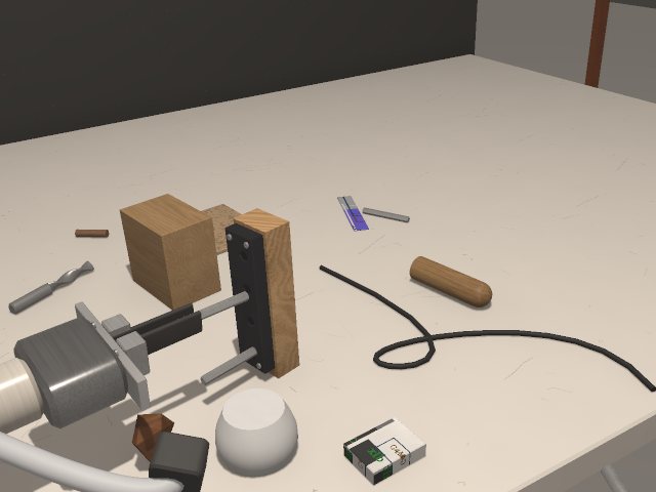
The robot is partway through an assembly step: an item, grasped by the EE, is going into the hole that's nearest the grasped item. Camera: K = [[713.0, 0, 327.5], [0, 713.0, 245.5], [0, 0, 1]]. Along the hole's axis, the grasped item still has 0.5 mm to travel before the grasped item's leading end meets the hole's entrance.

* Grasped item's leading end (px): [246, 295]
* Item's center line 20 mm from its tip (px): [223, 305]
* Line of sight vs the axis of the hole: 59 degrees
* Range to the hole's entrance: 52.5 cm
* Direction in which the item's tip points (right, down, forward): [0.78, -0.32, 0.54]

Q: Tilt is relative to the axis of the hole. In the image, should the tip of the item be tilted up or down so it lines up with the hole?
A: up

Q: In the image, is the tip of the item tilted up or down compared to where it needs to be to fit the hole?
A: down

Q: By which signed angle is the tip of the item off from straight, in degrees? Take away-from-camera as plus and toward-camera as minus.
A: -5°

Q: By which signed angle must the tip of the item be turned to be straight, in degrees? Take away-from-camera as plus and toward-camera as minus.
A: +5°

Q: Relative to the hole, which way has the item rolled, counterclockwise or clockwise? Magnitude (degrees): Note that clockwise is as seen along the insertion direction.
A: Can't tell exactly from this view: somewhere between 38 degrees clockwise and 8 degrees counterclockwise. I'd look again from closer, or from another side.

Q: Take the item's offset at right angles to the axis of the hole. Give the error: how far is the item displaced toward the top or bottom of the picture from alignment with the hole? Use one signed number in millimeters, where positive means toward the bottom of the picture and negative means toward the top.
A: +4 mm

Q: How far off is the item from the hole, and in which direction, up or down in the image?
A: 4 mm down
